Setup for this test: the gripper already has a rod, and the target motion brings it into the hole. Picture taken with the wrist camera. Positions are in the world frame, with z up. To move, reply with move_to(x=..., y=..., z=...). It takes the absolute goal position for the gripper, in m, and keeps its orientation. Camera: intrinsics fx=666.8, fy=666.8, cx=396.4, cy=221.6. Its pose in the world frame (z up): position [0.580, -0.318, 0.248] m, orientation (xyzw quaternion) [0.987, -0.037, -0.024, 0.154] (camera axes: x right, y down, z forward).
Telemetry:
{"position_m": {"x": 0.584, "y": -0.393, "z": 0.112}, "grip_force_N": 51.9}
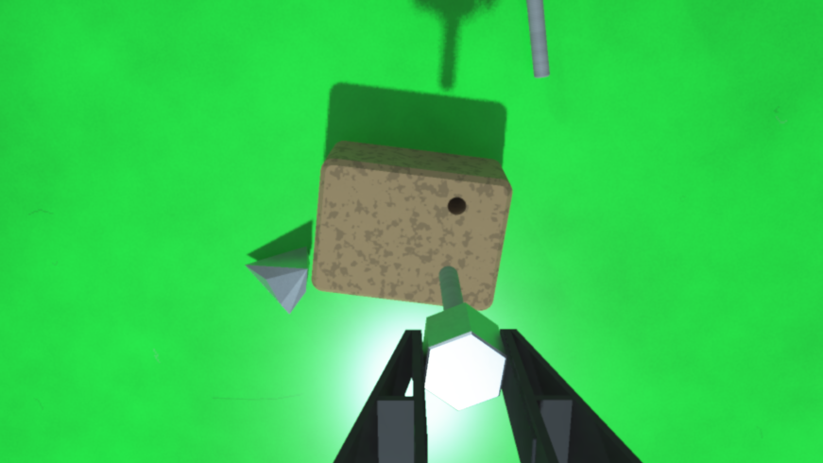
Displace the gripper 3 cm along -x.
move_to(x=0.554, y=-0.393, z=0.112)

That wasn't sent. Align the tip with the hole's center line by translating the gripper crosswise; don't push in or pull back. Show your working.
Now at {"x": 0.584, "y": -0.393, "z": 0.112}
Move by {"x": 0.005, "y": 0.010, "z": 0.000}
x: 0.584 + 0.005 = 0.589
y: -0.393 + 0.010 = -0.383
z: 0.112 + 0.000 = 0.112
Answer: move_to(x=0.589, y=-0.383, z=0.112)
